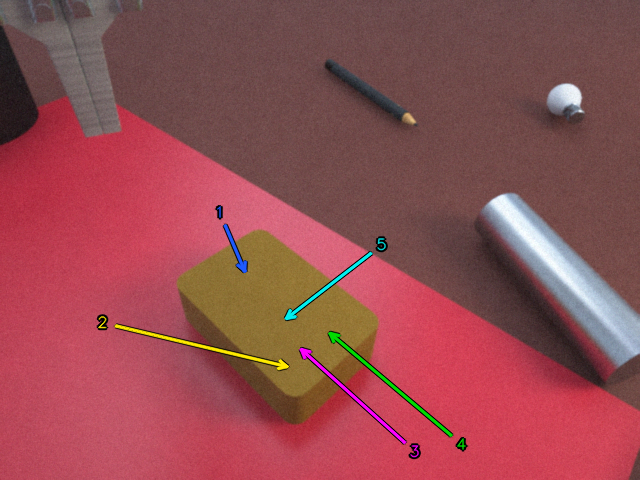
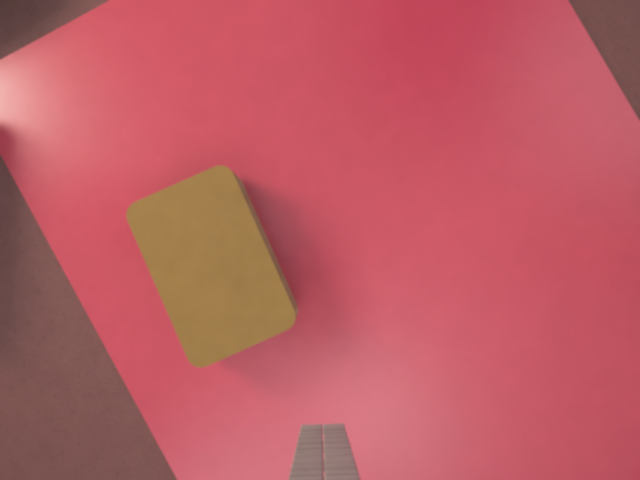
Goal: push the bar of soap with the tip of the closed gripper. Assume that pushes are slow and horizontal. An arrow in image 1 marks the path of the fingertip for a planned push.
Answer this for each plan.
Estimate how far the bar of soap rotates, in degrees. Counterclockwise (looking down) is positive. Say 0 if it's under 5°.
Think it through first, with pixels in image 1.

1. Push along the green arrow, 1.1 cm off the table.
Center of mass: [275, 316]
Path: [450, 435] to [330, 333]
Looking along the push, its line passes 1.2 cm right of the center of mass.
Pushing on the right turns it counterclockwise.
Answer: 8
